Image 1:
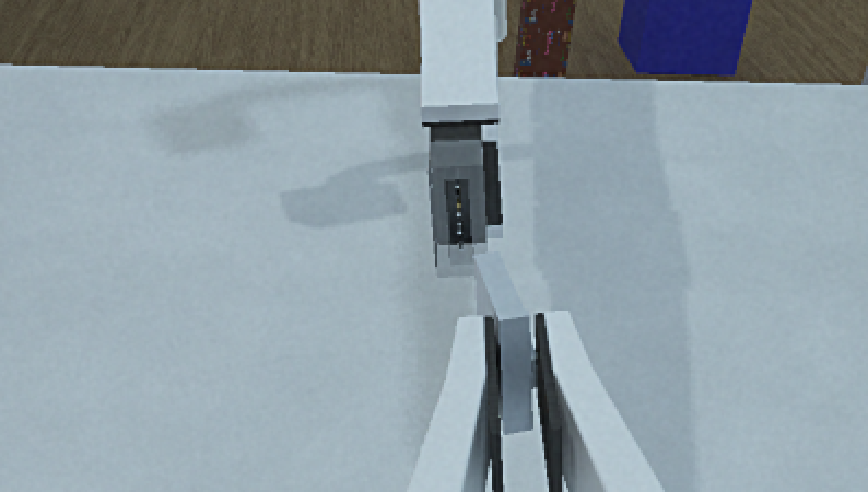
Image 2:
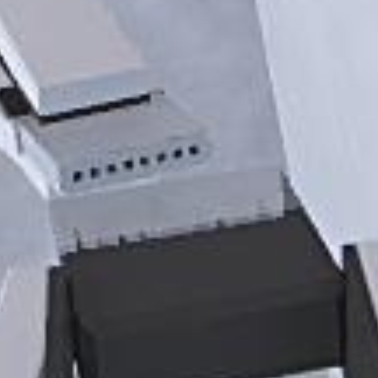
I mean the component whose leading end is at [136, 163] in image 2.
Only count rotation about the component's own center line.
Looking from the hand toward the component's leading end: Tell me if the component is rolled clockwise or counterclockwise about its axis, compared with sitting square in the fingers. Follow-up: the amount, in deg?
0°
